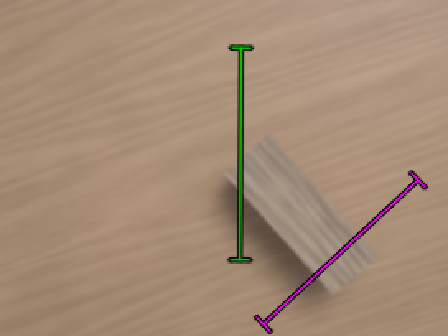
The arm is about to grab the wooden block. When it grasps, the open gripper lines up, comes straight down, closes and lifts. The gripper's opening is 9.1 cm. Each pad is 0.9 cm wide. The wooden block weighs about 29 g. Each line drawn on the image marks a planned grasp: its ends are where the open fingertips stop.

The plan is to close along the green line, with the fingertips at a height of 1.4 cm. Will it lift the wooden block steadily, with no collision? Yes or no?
No
